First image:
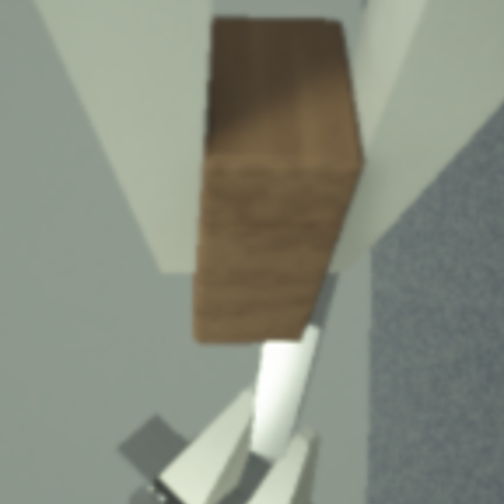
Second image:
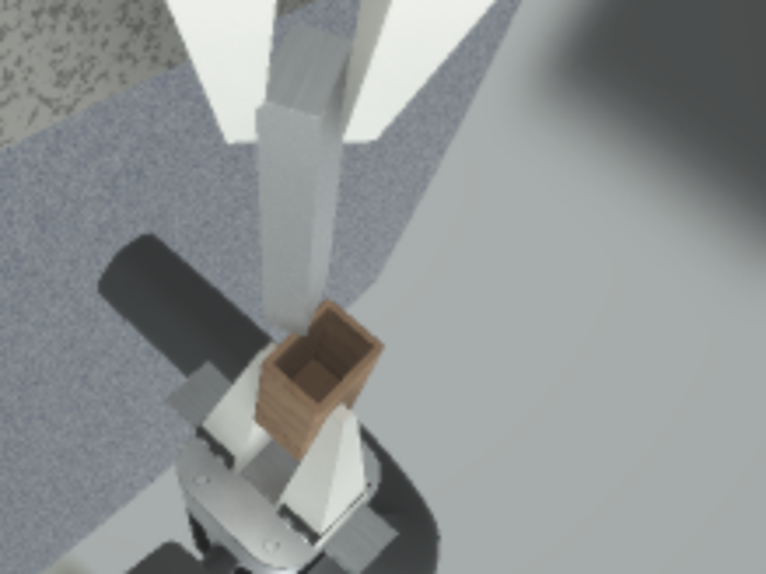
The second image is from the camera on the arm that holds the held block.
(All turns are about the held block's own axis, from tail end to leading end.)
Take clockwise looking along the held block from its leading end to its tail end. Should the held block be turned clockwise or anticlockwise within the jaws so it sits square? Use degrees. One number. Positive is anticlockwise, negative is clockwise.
-24
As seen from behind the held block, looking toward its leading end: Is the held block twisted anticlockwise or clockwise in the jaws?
clockwise
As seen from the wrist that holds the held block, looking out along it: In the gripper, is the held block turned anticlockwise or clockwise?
clockwise
